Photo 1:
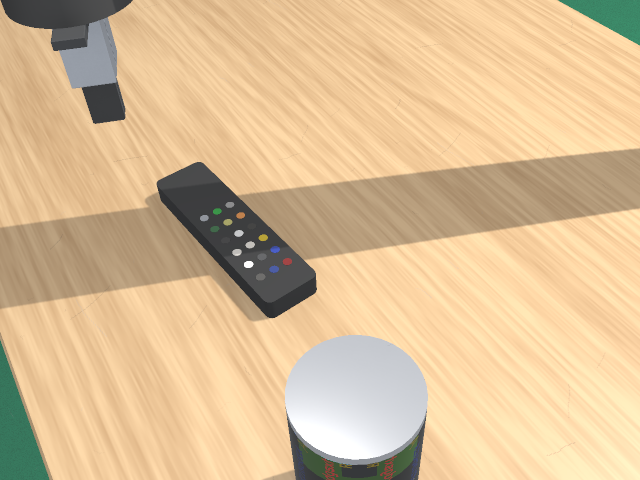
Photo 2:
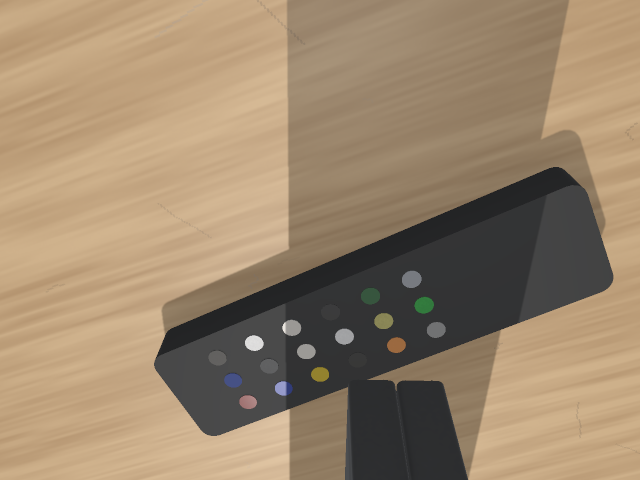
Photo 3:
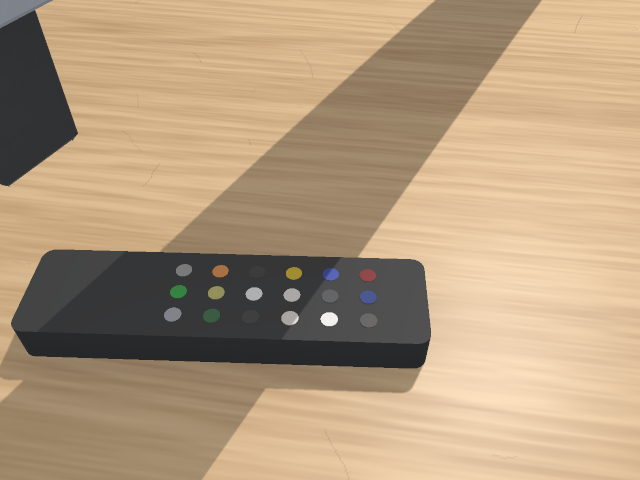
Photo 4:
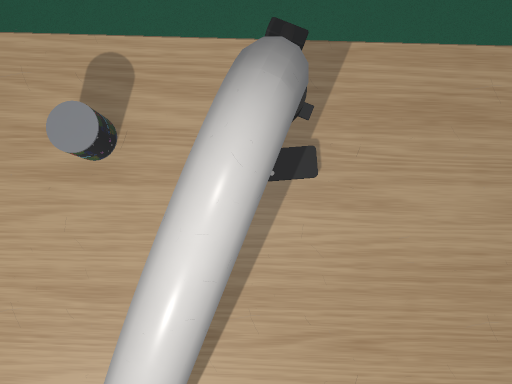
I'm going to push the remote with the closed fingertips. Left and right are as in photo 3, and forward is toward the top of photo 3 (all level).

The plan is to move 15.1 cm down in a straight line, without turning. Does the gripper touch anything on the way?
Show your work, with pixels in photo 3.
Path of the gripper's tip: [24, 154] to [159, 462]
Height above the table: 13.8 cm to -1.3 cm
After 13.9 cm, a finger hits the table at [135, 466].
Answer: Yes
